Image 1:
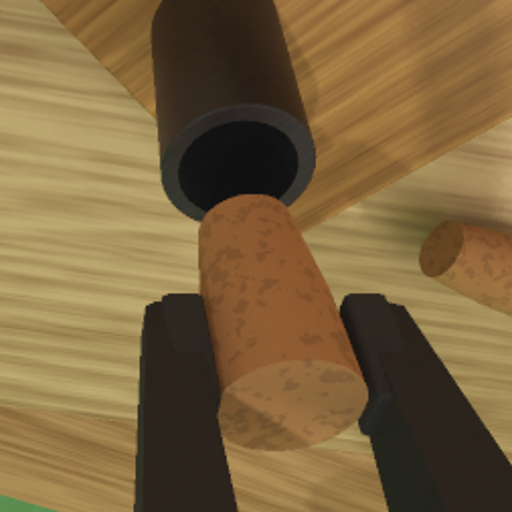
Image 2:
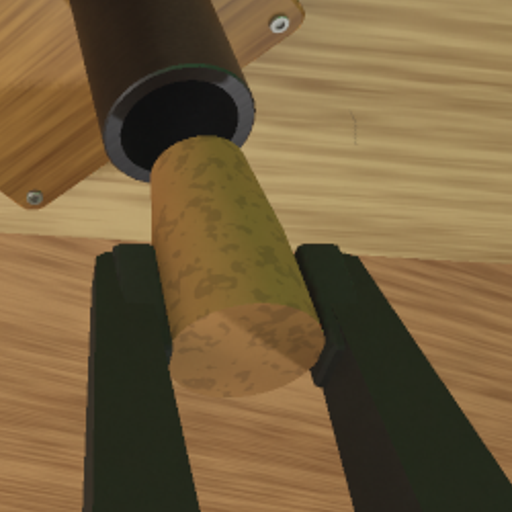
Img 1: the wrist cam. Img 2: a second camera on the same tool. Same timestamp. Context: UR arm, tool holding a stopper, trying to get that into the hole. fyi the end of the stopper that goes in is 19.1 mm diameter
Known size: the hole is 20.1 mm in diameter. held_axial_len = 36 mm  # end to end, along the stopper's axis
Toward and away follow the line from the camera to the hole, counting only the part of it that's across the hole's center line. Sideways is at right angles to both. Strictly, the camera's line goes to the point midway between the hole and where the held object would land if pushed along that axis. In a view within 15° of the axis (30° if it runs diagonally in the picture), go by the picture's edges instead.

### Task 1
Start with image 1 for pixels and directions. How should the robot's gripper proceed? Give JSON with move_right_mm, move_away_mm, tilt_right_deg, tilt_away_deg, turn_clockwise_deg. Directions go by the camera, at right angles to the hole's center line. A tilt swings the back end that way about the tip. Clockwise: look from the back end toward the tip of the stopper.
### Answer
{"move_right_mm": 0.5, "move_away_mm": -1.8, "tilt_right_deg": -3, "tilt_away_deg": -1, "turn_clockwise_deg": 0}
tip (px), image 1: [244, 230]
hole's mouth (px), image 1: [237, 170]
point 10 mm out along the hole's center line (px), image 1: [244, 208]
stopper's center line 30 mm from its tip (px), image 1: [281, 374]
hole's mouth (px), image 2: [179, 129]
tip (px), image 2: [198, 172]
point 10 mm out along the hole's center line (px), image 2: [191, 168]
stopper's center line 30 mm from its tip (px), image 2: [235, 319]
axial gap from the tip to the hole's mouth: 13 mm
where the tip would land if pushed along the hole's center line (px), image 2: [180, 120]
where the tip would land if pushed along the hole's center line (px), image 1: [236, 179]
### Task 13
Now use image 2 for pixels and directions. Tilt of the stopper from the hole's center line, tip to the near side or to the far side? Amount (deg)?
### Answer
far side, 2°
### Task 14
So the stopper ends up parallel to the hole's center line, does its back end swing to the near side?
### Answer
no
